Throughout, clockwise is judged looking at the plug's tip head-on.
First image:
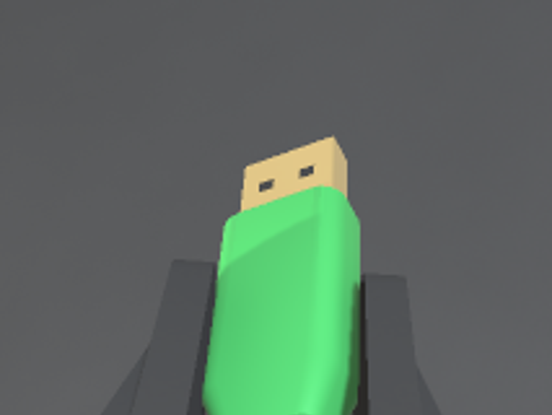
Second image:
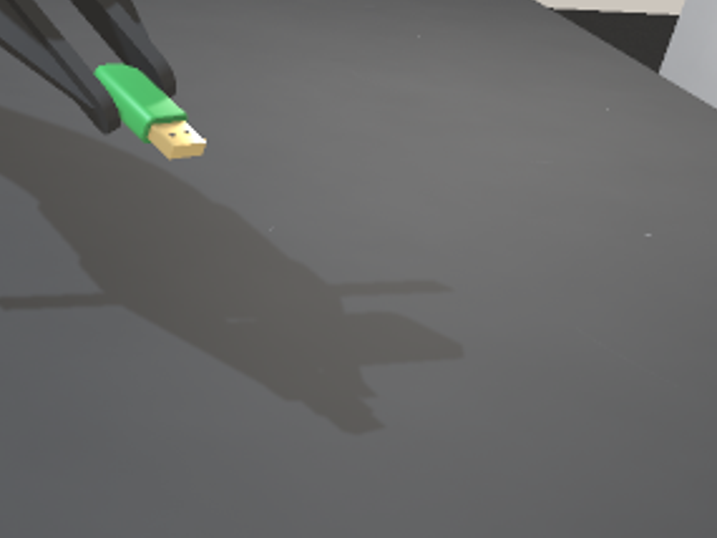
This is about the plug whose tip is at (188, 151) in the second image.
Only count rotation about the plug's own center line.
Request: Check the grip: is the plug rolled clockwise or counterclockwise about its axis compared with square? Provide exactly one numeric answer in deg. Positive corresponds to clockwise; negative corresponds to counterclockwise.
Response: 28.3
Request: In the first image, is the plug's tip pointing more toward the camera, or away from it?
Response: Away
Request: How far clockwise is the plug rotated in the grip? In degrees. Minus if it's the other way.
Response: 28.3
